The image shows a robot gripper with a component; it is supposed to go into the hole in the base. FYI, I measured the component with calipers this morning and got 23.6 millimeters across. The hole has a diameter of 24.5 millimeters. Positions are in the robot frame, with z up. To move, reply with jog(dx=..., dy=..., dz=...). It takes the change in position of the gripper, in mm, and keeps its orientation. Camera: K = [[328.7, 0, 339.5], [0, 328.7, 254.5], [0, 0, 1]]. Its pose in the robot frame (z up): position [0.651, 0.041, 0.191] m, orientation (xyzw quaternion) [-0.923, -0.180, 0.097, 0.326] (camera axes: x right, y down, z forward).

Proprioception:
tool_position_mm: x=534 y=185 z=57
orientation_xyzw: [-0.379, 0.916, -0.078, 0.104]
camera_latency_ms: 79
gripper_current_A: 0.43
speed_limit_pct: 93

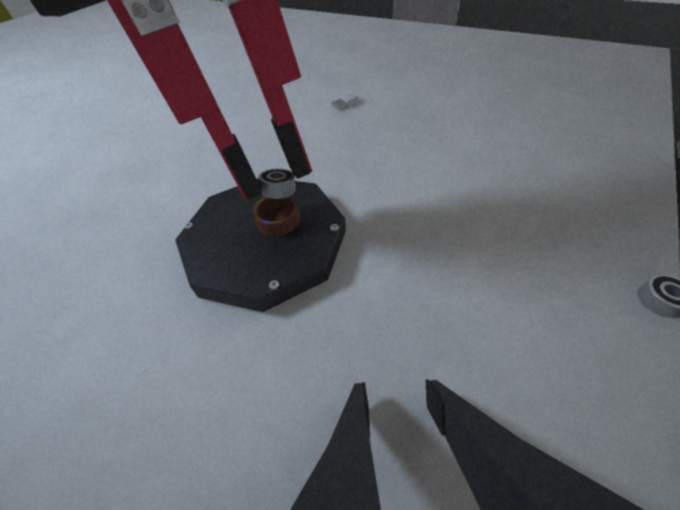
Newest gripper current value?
0.43 A
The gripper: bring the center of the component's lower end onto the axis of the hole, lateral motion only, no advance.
jog(dx=0, dy=-7, dz=0)
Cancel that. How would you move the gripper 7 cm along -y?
jog(dx=0, dy=-70, dz=0)
